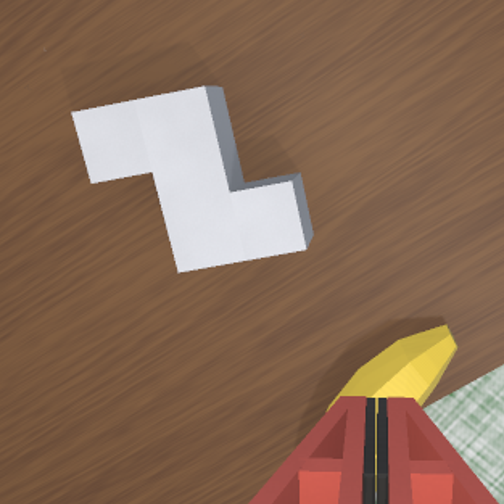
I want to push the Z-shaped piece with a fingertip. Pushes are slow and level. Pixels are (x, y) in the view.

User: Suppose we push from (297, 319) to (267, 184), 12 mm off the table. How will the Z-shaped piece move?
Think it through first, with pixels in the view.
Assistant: In the view, it goes mostly up.
The center of mass is at (200, 177).
The push's line passes right of the center of mass.
Pushing up, right of the center of mass, turns it counterclockwise.
Answer: It slides, and turns counterclockwise by about 20° (seen from above).
